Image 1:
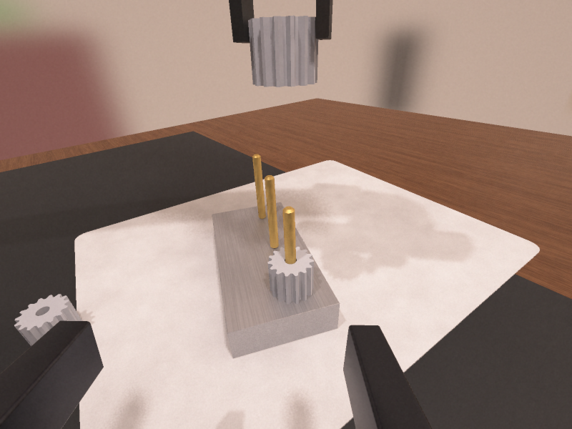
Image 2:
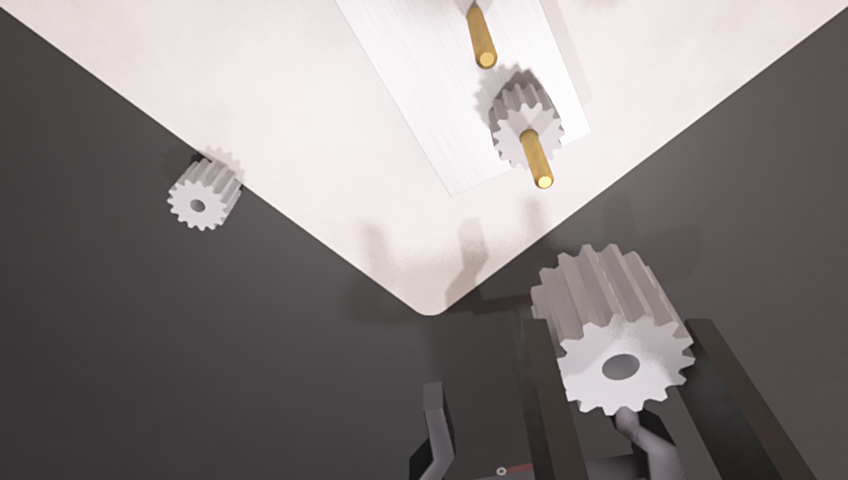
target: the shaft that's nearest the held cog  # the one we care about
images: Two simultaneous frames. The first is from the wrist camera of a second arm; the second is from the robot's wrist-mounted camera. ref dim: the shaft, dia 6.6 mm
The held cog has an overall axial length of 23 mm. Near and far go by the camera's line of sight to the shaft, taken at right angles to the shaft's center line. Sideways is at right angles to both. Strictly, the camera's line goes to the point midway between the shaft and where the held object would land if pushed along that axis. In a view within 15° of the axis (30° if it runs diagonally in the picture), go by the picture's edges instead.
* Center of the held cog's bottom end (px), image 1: (285, 83)
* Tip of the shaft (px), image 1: (288, 208)
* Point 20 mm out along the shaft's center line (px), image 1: (287, 173)
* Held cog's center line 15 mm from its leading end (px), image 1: (284, 43)
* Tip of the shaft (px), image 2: (544, 182)
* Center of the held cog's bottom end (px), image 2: (590, 293)
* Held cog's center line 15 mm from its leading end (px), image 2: (609, 338)
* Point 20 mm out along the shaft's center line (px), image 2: (556, 213)
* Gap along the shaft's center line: 61 mm
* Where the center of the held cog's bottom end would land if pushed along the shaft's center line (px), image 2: (545, 173)
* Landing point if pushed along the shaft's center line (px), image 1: (289, 205)

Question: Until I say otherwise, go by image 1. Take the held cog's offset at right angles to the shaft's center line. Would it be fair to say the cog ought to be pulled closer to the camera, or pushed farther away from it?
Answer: pulled

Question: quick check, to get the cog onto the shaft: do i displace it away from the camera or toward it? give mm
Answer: toward the camera, 3 mm

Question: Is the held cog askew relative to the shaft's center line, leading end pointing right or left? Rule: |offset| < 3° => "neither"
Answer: neither

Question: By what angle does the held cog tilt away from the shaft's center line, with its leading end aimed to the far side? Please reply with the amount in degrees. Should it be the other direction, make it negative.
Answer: -1
